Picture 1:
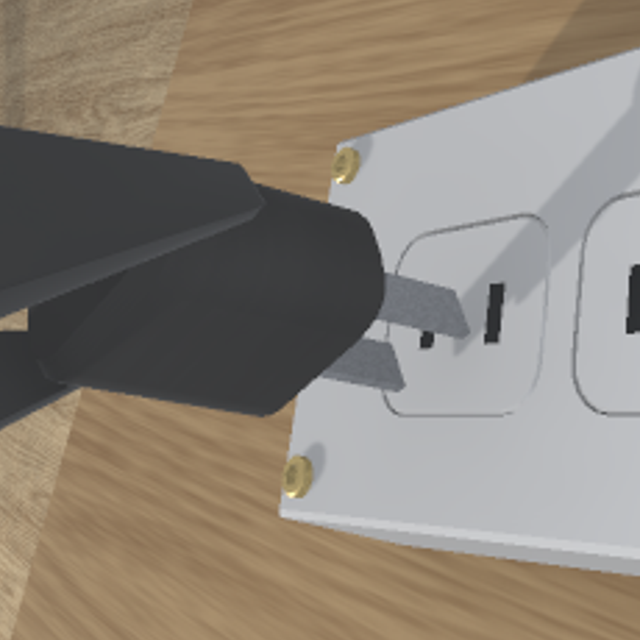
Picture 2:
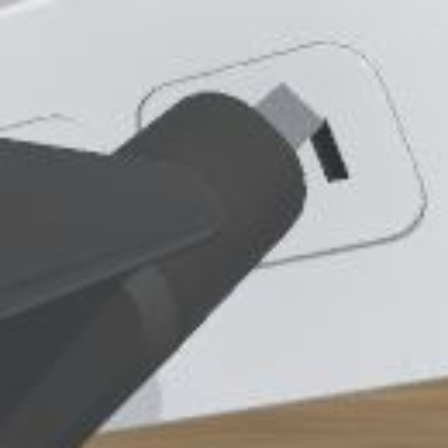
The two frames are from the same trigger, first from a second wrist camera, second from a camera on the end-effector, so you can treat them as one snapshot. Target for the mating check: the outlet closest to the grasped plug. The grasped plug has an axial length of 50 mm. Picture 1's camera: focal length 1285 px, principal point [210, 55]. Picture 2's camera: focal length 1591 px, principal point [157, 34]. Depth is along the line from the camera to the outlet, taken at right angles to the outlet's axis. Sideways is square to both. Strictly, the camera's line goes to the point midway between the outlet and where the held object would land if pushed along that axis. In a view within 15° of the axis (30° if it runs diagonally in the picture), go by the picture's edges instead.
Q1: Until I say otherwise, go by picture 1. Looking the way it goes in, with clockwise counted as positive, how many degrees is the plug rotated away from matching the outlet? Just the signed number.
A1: -30
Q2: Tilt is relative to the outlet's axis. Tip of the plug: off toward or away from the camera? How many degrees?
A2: Away, 6°
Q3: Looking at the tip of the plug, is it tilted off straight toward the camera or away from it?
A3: Away
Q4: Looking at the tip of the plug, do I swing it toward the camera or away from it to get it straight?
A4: Toward
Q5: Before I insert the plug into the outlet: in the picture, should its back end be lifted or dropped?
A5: Lifted
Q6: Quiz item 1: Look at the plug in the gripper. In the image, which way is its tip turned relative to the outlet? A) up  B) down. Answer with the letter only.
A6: A
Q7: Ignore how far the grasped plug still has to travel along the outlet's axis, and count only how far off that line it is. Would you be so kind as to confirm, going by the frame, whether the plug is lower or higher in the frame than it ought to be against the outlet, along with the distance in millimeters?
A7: Lower, 4.3 mm
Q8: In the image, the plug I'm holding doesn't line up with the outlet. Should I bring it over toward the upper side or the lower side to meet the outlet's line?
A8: upper
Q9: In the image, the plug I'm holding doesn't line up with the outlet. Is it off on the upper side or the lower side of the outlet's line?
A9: lower
